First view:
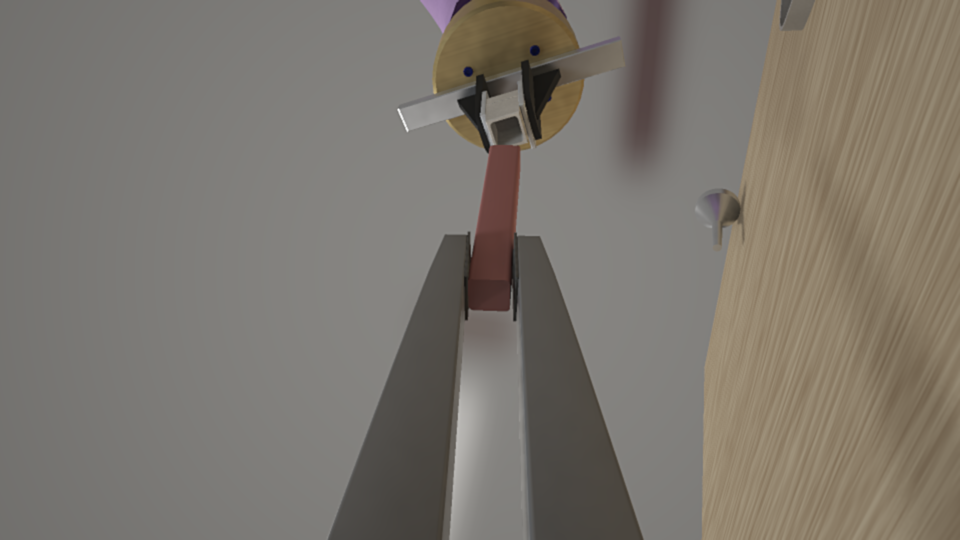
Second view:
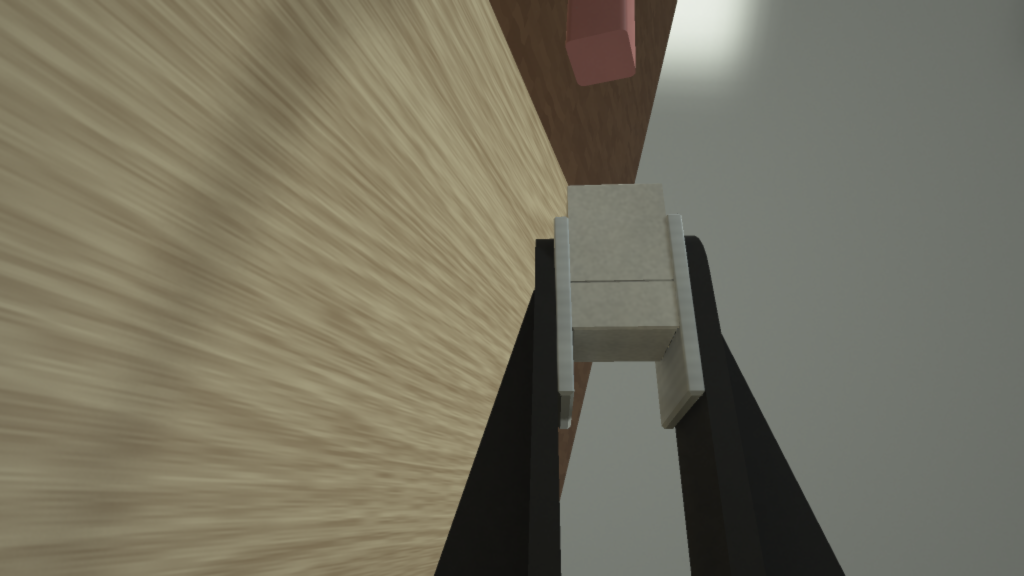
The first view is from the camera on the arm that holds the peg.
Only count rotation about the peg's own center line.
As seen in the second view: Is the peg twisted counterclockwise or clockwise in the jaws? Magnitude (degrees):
clockwise, 3°
